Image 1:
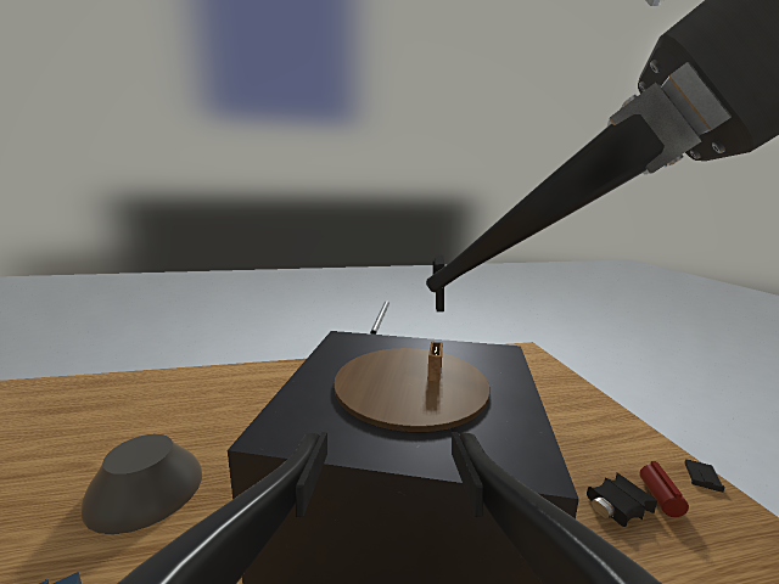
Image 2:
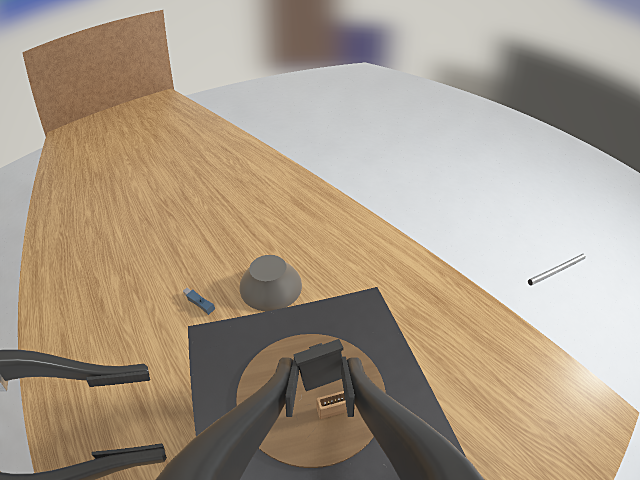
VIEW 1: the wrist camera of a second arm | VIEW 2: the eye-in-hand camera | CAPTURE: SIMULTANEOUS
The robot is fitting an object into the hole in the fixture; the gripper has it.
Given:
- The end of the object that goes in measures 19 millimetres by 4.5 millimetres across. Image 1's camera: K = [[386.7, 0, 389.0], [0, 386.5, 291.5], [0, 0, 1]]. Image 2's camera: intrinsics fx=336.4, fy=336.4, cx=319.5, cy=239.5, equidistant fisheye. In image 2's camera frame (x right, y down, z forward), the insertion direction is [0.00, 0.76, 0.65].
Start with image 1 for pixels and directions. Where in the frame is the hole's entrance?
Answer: (436, 348)
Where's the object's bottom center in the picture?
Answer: (439, 305)
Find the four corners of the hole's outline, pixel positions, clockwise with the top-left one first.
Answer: (433, 342), (440, 342), (439, 355), (431, 354)
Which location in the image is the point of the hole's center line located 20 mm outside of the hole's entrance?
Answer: (437, 318)
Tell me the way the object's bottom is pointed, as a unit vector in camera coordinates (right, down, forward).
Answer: [0.05, 0.94, 0.33]
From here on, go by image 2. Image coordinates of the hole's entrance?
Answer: (337, 398)
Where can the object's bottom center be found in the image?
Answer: (323, 381)
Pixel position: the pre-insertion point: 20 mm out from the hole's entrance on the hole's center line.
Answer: (338, 384)
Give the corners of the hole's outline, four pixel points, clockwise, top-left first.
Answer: (319, 399), (352, 390), (354, 397), (321, 406)
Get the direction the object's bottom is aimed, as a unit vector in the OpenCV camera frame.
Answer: [0.08, 0.78, 0.62]
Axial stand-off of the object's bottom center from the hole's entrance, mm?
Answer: 31 mm
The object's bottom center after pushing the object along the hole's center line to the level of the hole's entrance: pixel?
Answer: (322, 404)
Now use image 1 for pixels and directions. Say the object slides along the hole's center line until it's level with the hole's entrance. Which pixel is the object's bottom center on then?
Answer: (437, 354)
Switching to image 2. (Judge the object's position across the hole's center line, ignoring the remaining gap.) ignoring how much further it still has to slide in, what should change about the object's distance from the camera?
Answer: make it farther
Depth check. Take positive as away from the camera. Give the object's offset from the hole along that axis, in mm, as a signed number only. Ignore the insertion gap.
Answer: -4
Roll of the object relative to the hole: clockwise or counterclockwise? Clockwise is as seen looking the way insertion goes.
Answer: counterclockwise
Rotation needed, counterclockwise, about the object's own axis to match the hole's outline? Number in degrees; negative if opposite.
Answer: -4
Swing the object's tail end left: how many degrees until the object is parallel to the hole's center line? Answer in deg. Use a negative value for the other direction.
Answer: -5
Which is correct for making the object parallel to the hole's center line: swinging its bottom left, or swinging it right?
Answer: left
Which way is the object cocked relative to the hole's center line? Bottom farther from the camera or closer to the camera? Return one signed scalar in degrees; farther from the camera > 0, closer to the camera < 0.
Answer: -2
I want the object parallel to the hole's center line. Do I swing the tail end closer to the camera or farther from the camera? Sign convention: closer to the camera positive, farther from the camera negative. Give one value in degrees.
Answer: 2
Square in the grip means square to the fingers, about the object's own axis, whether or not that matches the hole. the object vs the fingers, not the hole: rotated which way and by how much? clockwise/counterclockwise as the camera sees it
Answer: counterclockwise, 20°
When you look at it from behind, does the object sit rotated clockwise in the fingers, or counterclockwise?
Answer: counterclockwise
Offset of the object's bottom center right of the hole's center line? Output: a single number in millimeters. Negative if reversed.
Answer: -8
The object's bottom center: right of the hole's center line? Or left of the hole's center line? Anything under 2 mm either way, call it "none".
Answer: left
